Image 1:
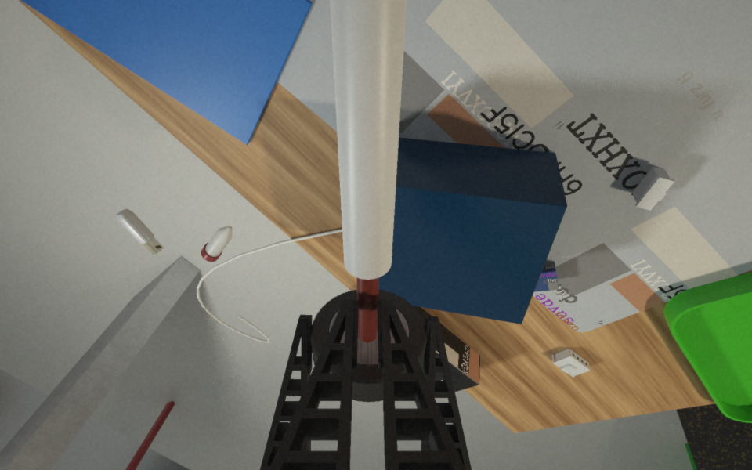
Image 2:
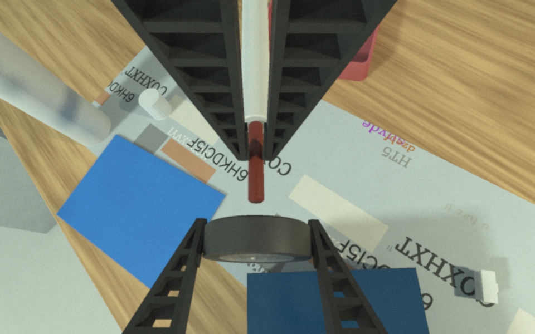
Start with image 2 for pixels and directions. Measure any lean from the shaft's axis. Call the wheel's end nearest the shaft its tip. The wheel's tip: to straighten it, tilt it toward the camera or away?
Toward, by 3°.
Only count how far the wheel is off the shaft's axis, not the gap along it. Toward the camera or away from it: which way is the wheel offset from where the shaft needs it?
Away
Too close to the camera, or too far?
Too far.
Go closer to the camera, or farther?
Closer.
